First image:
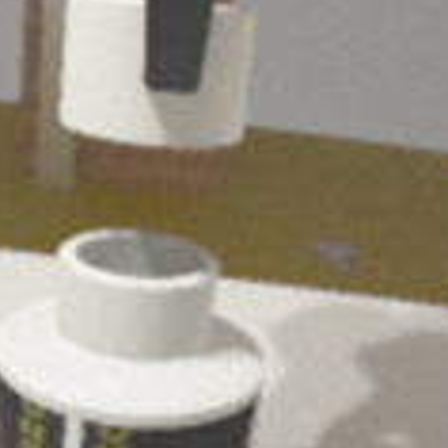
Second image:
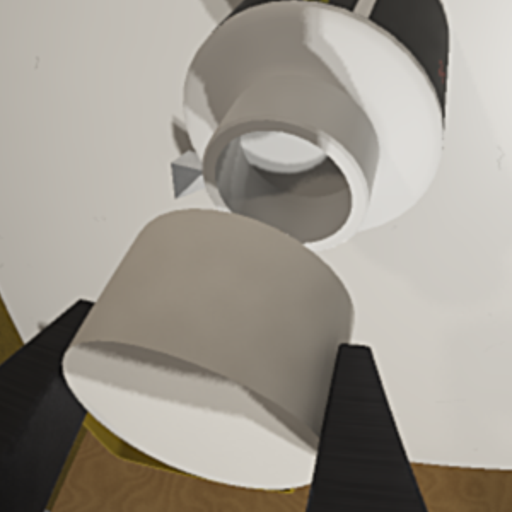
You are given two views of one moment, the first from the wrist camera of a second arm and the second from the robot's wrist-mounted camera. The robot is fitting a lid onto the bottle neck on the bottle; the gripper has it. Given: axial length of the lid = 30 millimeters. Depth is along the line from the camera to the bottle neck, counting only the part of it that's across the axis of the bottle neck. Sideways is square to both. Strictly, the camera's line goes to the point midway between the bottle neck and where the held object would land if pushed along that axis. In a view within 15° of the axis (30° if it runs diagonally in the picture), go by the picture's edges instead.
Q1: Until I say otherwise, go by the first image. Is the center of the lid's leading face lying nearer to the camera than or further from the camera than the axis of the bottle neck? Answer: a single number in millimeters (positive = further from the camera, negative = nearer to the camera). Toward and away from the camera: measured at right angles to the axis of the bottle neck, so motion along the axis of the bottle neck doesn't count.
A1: -0.2
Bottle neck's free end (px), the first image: (139, 255)
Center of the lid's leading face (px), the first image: (151, 126)
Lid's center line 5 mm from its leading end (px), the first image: (153, 106)
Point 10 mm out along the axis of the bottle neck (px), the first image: (143, 216)
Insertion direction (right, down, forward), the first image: [-0.05, 0.95, 0.32]
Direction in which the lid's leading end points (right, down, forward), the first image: [-0.05, 0.95, 0.32]
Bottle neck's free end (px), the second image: (281, 191)
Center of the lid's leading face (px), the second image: (240, 296)
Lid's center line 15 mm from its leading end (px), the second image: (215, 358)
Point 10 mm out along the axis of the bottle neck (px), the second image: (270, 220)
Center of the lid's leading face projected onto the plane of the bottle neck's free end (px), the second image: (282, 191)
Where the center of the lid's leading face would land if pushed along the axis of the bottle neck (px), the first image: (139, 255)
